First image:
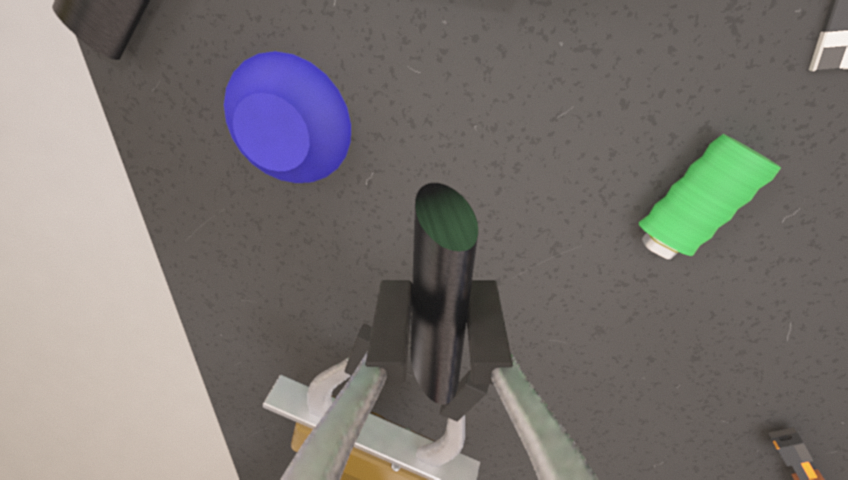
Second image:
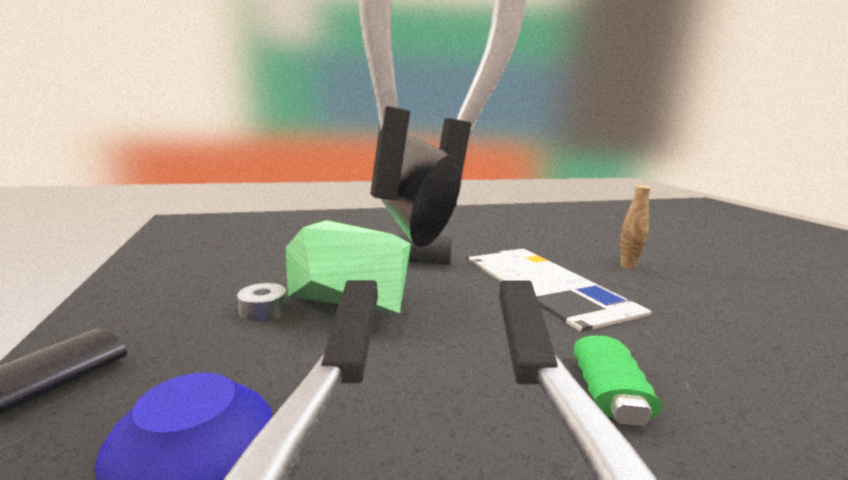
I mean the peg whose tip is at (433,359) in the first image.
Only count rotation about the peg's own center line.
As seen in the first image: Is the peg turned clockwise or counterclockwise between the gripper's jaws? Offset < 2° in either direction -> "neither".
Counterclockwise
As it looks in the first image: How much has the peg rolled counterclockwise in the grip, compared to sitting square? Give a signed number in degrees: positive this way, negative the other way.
11
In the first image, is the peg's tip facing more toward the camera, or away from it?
Away
